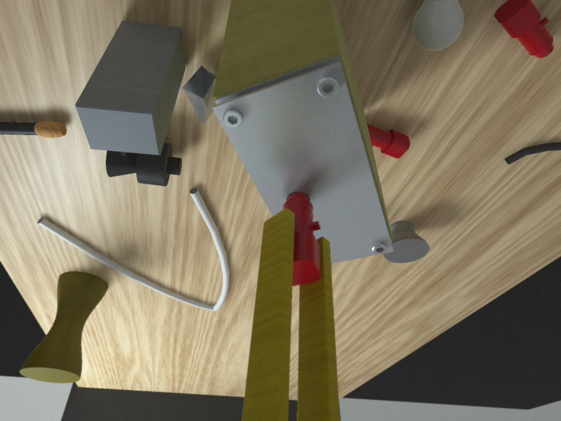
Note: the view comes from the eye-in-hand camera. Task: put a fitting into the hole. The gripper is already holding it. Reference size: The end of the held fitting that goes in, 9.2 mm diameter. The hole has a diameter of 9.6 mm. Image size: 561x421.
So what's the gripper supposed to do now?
It's lined up and straight, so slide it straight in.
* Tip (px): (298, 200)
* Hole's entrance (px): (298, 200)
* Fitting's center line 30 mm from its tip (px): (296, 257)
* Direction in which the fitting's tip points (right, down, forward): [0.05, -0.70, 0.72]
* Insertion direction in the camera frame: [0.05, -0.70, 0.72]

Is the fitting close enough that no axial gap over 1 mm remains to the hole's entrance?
Yes
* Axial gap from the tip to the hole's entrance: 0 mm
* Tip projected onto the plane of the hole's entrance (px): (298, 200)
